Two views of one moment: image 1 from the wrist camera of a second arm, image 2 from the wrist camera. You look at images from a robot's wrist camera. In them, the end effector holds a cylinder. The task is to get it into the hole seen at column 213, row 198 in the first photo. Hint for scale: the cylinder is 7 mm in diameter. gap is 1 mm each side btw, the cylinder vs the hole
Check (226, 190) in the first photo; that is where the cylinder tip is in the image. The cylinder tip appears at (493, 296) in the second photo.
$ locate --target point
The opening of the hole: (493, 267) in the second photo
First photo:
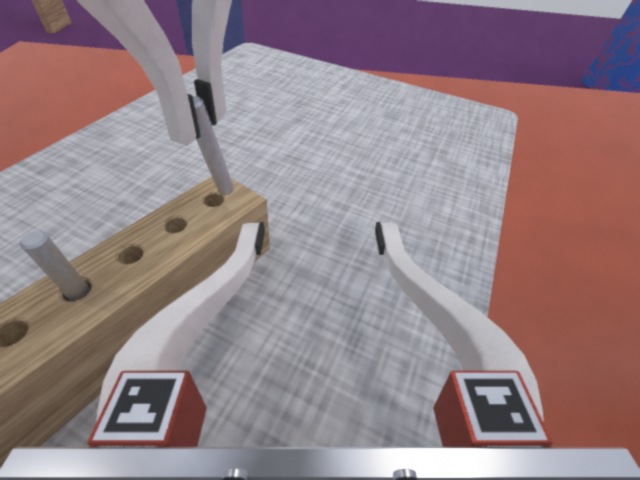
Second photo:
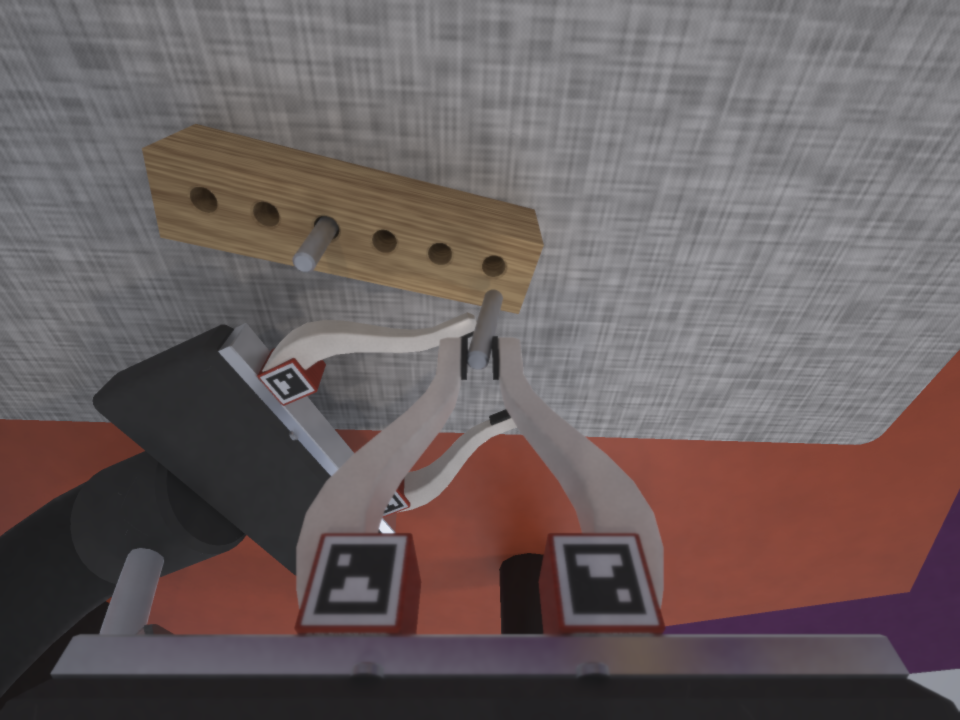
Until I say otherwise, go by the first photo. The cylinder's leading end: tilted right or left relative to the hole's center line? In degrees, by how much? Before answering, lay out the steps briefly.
Leading end at (226, 190)
30 mm back along its center line: (203, 132)
If it were straight, that would be at (215, 127)
The difference has a component of 12.3 px left
At about 2.87 px/mm, that's 12.3 / 2.87 = 4.3 mm
Its back end leans asin(4.3 / 30) = 8° that way, so its leading end points right
Final answer: 8 deg right
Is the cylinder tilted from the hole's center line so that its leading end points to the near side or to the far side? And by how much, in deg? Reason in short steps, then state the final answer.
Leading end at (226, 190)
30 mm back along its center line: (203, 132)
If it were straight, that would be at (215, 127)
The difference has a component of 3.0 px to the near side
At about 1.5 px/mm, that's 3.0 / 1.5 = 2.0 mm
Its back end leans asin(2.0 / 30) = 4° that way, so its leading end points to the far side
Final answer: 4 deg to the far side
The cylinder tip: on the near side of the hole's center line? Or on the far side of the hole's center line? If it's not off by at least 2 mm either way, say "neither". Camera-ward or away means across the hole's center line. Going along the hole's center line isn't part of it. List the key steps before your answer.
The first photo: leading end at (226, 190), hole at (213, 198)
The second photo: leading end at (493, 296), hole at (493, 267)
Let g be the gap along the axis, d the offset away from the first photo's camera, and s the offset to the right in the first photo
s ≈ 6.1 mm
In the first photo it looks 2.6 mm out along the axis: 0.76 g + 0.65 d - 0.02 s = 2.6
In the second photo it looks 11.0 mm out along the axis: 0.46 g - 0.54 d + 0.71 s = 11.0
Solving: g = 8.2 mm, d = -5.4 mm
Final answer: Near side
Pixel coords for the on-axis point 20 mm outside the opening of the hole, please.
(205, 162)
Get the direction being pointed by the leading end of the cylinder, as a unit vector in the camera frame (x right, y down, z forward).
[0.05, 0.57, 0.82]
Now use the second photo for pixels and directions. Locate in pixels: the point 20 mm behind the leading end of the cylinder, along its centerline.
(486, 323)
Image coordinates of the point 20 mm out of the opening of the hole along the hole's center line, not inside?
(495, 294)
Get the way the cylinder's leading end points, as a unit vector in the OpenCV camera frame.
[0.14, -0.57, 0.81]
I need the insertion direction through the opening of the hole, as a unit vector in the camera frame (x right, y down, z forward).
[0.00, -0.63, 0.78]
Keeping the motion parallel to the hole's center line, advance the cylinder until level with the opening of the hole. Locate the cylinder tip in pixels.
(493, 286)
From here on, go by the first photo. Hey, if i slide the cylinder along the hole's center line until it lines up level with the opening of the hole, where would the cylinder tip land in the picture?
(229, 204)
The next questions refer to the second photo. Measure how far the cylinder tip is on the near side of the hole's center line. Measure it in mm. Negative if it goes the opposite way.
-8.1
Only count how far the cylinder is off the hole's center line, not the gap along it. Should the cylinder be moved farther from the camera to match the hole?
No
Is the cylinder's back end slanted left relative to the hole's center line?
Yes
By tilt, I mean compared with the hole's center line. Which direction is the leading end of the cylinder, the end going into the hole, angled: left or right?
right
